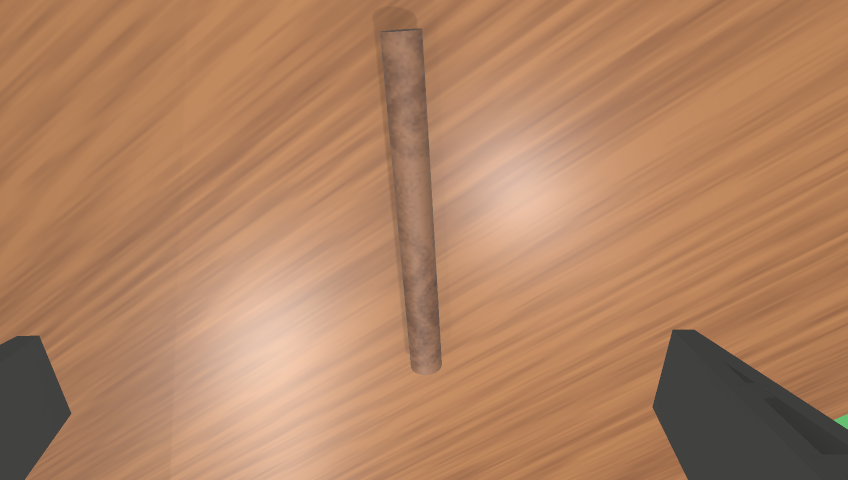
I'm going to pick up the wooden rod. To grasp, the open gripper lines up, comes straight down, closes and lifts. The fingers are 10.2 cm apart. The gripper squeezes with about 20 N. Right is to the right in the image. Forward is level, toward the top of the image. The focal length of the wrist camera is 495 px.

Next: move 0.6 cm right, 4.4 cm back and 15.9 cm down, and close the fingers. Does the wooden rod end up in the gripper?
No.
